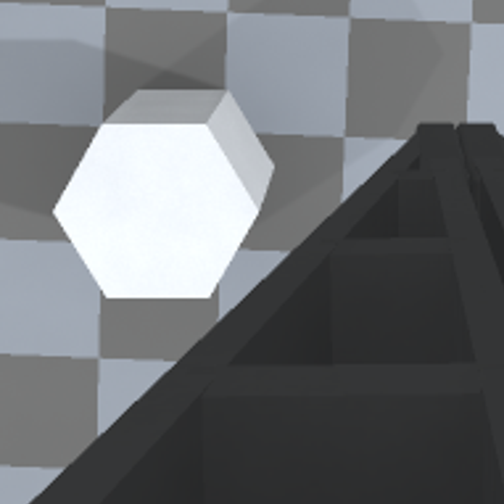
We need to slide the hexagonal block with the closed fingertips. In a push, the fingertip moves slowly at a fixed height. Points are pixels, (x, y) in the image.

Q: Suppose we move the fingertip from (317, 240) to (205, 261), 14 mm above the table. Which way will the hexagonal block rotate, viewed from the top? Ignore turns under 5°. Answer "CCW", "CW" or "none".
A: CW
